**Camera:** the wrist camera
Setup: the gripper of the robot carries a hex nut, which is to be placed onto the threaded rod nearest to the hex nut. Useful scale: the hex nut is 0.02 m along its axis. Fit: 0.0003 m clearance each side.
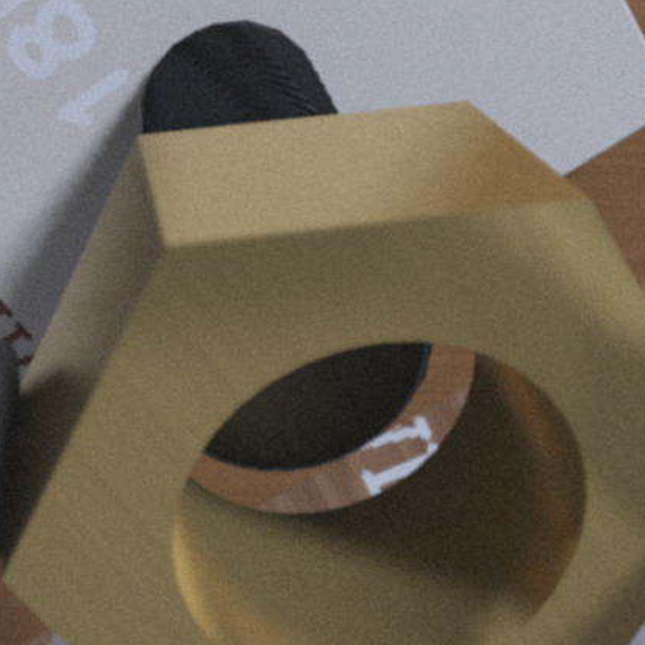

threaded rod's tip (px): (283, 348)
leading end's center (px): (311, 372)
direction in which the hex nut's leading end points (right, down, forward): [-0.10, -0.43, 0.90]
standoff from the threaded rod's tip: 4.6 mm
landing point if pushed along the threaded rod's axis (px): (305, 345)
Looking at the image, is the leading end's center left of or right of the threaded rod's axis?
right
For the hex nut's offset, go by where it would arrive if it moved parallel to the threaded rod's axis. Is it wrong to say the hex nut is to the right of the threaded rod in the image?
No
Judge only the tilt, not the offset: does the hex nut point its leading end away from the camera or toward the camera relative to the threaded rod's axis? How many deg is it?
1° toward
